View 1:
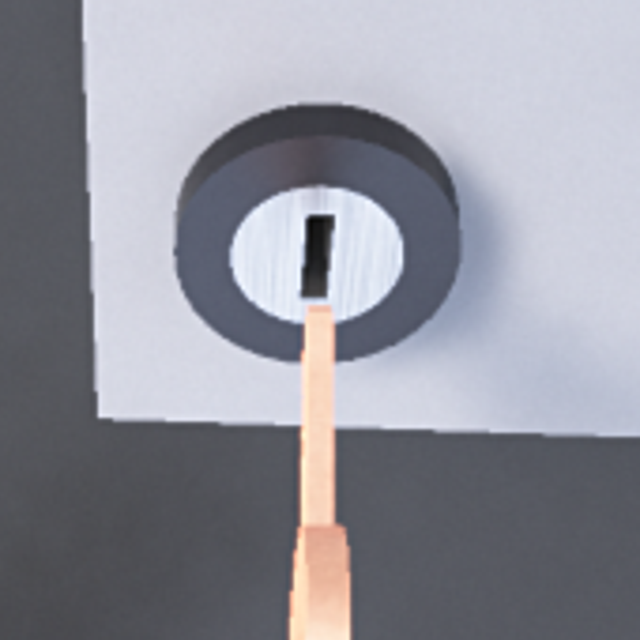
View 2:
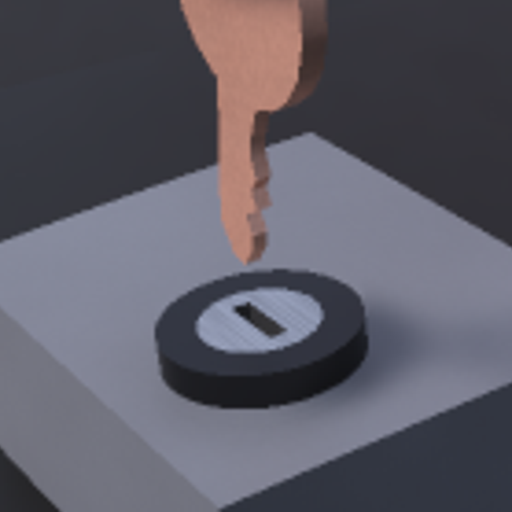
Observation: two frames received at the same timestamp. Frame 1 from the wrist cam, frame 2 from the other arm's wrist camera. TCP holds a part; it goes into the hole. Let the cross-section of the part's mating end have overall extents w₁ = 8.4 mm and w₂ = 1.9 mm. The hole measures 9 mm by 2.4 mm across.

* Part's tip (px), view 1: x=317, y=314
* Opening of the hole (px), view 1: x=317, y=257
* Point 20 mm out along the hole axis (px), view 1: x=320, y=426
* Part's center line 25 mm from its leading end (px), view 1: x=315, y=586
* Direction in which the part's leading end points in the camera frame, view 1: [0.03, -0.90, 0.43]
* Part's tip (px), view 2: x=247, y=256
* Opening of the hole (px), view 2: x=259, y=320
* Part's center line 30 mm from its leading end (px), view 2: x=245, y=25
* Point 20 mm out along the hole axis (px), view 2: x=239, y=161
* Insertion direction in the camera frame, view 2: [0.05, 0.78, 0.62]
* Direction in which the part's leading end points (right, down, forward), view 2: [-0.06, 0.66, 0.75]
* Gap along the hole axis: 8.0 mm
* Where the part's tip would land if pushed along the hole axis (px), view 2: x=255, y=318
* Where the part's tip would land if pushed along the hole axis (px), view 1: x=316, y=250
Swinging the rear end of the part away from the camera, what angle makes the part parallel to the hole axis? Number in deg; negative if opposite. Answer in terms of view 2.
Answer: 10.8
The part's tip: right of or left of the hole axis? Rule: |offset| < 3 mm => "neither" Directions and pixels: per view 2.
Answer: neither
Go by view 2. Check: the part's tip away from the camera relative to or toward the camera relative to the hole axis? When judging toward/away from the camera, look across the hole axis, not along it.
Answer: Away
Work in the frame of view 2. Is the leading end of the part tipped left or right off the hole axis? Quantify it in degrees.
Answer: Left, 5.1 degrees
